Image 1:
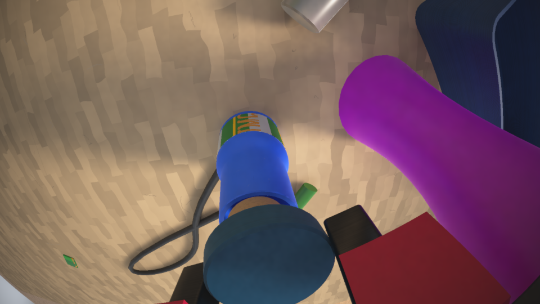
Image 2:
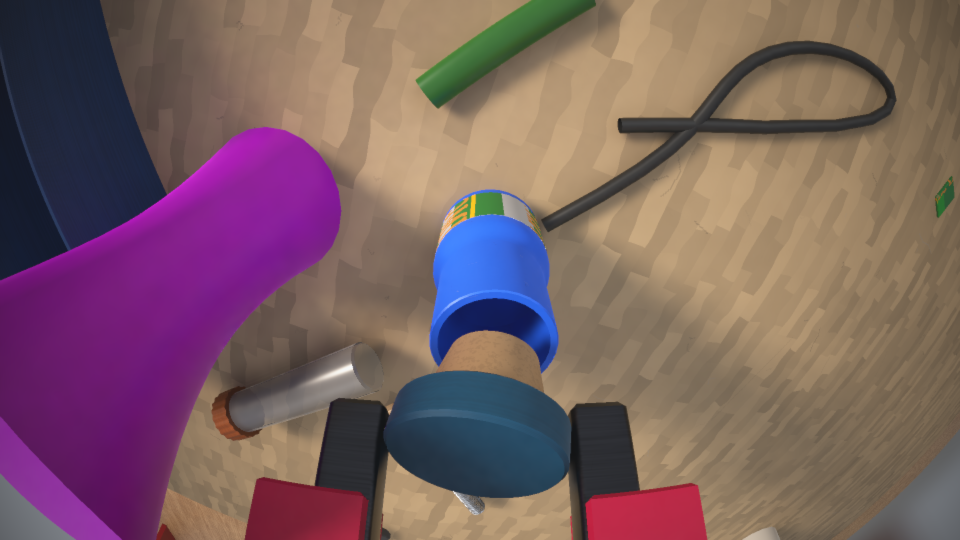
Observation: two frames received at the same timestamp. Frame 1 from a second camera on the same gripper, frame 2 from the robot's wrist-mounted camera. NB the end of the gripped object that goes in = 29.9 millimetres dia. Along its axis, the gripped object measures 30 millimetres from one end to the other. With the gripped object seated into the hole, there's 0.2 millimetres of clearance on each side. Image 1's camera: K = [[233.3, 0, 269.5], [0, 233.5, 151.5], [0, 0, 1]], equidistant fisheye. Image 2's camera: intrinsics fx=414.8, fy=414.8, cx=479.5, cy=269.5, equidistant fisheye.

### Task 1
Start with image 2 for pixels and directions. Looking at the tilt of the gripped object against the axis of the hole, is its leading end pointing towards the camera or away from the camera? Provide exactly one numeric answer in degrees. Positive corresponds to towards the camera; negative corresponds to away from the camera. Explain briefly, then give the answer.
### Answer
If it were straight, the gripped object would be seen about 41° from end-on
It's seen about 51° from end-on
Its rear end leans 51 - 41 = 10° away from the camera, so its leading end points towards the camera
Answer: 10
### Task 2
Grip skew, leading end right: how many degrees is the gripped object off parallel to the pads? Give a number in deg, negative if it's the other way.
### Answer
9
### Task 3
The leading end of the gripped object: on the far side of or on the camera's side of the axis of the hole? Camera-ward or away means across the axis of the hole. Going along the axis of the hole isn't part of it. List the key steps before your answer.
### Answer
Image 2: leading end at [493, 362], hole at [494, 346]
Image 1: leading end at [256, 221], hole at [259, 221]
Let g be the gap along the axis, d the offset away from image 2's camera, and s the offset to the right in image 2
s ≈ -0.2 mm
In image 2 it looks 4.4 mm out along the axis: 0.63 g + 0.78 d = 4.4
In image 1 it looks 0.2 mm out along the axis: 0.76 g - 0.6 d + 0.26 s = 0.2
Solving: g = 2.9 mm, d = 3.3 mm
Answer: far side
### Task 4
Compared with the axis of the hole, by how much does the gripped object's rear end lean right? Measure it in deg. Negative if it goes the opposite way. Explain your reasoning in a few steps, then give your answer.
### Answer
Leading end at [493, 362]
30 mm back along its center line: [473, 463]
If it were straight, that would be at [496, 454]
The difference has a component of 23.3 px left
At about 4.65 px/mm, that's 23.3 / 4.65 = 5.0 mm
Its rear end leans asin(5.0 / 30) = 10° that way, so its leading end points right
Answer: -10
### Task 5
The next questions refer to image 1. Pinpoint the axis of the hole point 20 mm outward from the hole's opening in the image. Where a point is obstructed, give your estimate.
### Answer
[265, 261]
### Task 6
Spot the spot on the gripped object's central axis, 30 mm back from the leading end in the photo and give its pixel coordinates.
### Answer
[272, 277]
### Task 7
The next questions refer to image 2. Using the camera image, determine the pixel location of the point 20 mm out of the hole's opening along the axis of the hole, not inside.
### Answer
[495, 400]
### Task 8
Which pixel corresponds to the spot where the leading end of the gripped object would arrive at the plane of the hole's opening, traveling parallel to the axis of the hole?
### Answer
[493, 355]
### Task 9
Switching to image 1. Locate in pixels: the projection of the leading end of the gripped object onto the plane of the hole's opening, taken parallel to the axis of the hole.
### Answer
[256, 216]
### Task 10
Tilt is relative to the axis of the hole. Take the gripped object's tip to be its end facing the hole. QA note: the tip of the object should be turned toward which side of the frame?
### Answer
Right
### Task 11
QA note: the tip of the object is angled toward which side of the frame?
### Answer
Left
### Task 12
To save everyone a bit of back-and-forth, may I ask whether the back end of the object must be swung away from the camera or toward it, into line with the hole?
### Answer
Away
